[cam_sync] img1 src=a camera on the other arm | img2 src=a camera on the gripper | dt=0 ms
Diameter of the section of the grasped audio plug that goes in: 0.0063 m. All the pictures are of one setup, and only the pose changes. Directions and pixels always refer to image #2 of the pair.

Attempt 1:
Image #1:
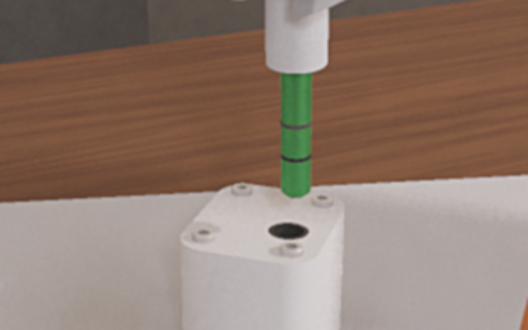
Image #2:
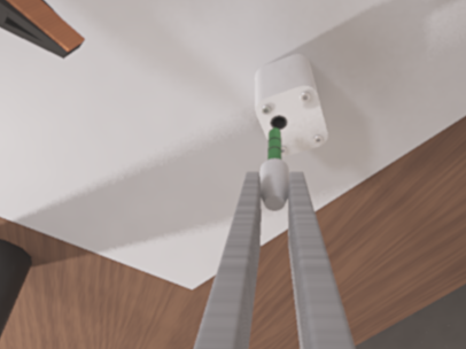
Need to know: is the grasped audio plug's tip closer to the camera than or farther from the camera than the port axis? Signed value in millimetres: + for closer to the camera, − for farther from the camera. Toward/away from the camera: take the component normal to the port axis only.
1.5

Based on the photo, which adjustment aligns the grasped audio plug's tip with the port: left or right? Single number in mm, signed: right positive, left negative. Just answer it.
2.4

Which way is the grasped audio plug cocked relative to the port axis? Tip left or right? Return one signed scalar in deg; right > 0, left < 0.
2

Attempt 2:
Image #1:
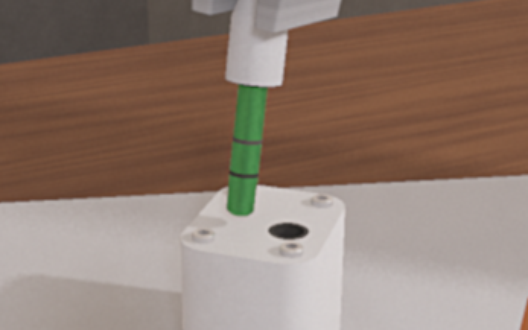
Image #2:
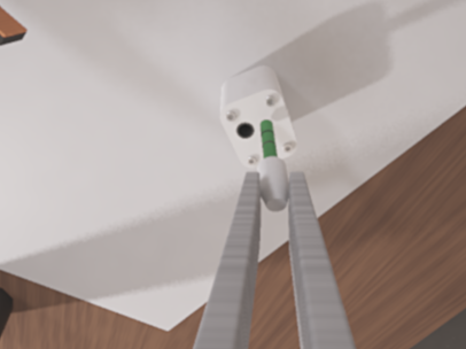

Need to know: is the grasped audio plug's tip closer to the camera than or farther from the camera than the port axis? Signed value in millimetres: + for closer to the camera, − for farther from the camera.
3.8

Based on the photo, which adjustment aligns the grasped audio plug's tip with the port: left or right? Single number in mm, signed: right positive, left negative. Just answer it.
-10.3

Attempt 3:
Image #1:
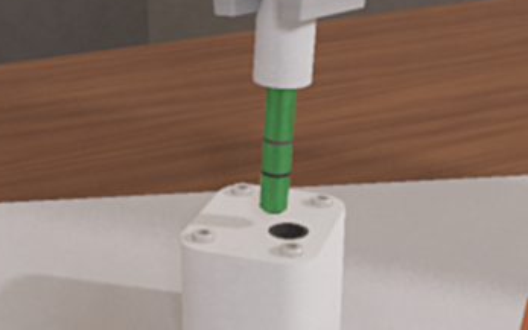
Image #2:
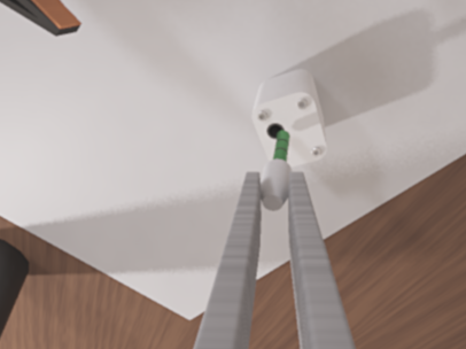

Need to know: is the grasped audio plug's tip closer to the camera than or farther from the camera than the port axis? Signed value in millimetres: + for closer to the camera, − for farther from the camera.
0.4

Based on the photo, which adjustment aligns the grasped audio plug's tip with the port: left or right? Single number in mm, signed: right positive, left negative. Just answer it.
-4.2

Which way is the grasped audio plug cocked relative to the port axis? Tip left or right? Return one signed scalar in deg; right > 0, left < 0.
2

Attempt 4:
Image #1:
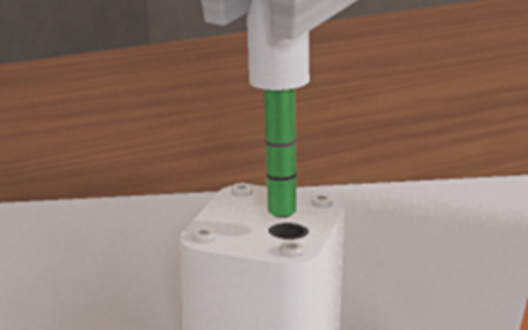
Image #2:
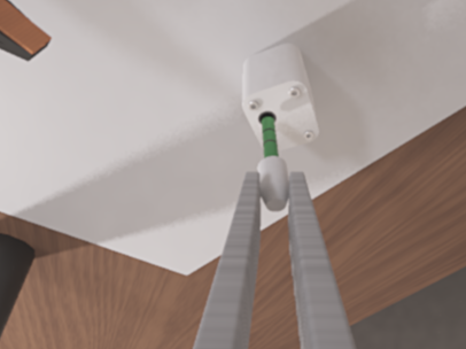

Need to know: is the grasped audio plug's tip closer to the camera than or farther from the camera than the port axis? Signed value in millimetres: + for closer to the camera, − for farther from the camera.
2.2

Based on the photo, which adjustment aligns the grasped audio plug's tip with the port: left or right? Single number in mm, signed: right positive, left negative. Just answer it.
-0.2

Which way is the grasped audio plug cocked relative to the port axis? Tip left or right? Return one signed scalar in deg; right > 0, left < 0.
-2

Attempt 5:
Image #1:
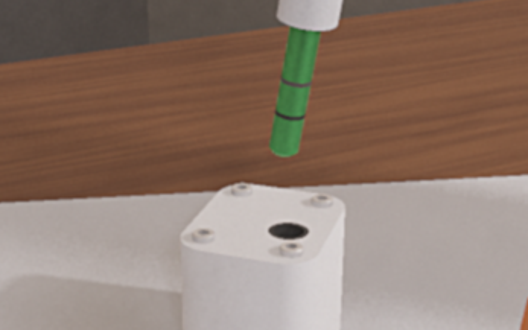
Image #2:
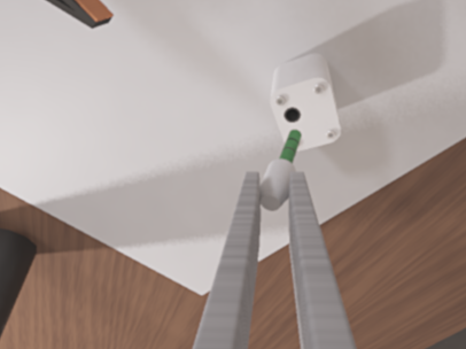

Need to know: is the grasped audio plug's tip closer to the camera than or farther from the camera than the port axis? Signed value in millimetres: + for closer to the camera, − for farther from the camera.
-0.2

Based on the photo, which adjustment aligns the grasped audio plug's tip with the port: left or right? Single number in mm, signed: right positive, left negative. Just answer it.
-1.9

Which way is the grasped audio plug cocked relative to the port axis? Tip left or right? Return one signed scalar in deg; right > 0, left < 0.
10

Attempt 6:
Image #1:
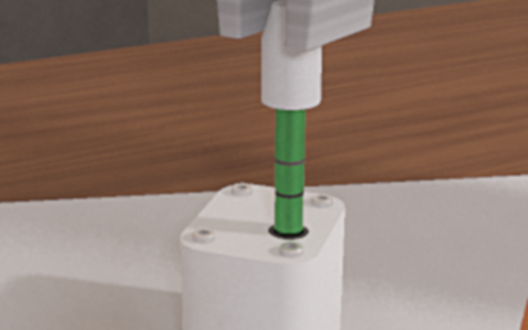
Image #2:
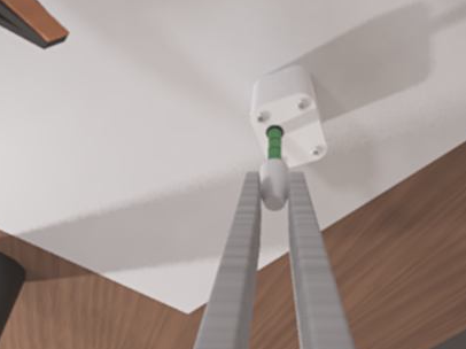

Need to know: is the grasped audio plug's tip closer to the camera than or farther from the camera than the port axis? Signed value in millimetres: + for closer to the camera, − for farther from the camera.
0.0

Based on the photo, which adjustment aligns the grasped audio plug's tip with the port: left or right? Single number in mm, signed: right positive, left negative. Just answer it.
0.0

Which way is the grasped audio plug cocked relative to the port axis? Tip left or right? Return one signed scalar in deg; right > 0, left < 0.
0
